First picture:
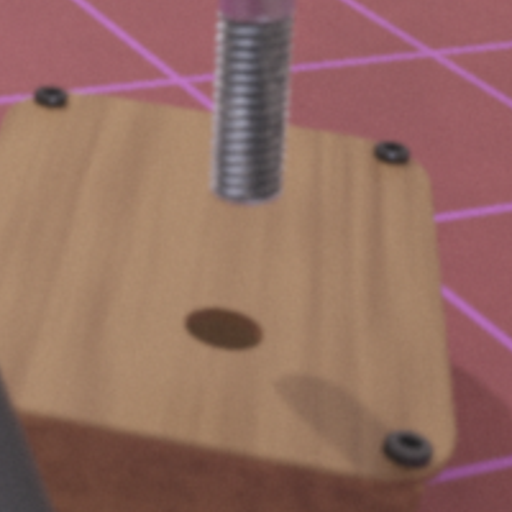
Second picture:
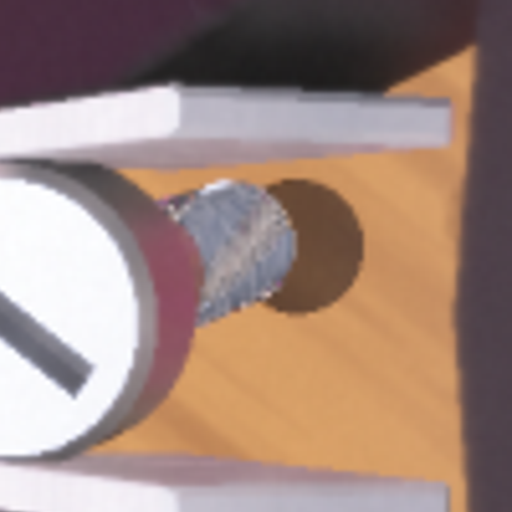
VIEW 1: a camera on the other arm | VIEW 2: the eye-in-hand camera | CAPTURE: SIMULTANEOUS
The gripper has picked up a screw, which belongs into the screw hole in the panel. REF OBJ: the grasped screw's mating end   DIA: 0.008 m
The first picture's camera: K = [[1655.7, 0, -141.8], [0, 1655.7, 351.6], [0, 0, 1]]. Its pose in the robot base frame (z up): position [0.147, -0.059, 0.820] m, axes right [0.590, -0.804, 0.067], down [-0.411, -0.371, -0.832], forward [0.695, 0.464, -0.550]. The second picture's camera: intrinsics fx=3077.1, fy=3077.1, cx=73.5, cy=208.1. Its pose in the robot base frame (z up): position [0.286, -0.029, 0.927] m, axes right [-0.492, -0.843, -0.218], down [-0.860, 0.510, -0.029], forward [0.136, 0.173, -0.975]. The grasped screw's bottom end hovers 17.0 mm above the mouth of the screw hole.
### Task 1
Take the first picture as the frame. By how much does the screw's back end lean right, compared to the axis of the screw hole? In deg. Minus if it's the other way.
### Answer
-8
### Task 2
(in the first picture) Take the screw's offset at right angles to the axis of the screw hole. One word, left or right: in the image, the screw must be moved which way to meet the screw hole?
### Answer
right
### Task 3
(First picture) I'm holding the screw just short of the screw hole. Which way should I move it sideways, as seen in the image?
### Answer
Right.
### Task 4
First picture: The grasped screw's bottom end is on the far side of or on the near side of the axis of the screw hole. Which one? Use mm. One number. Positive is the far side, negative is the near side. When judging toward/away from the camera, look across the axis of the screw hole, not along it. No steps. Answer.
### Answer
0.9
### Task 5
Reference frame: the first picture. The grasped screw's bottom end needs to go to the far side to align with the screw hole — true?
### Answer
No
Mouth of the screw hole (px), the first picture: (223, 328)
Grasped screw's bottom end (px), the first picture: (246, 192)
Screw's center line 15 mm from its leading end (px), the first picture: (253, 62)
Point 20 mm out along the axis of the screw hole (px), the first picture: (258, 173)
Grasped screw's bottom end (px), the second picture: (236, 243)
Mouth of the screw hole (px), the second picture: (296, 246)
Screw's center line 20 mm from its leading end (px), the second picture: (141, 274)
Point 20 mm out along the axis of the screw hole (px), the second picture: (248, 241)
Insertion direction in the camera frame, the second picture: [0.22, 0.03, 0.98]
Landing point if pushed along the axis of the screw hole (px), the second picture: (278, 248)
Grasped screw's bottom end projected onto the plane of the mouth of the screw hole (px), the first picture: (217, 323)
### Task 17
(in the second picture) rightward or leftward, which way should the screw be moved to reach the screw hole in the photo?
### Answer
rightward
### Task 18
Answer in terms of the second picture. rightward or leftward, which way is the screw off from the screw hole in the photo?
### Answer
leftward
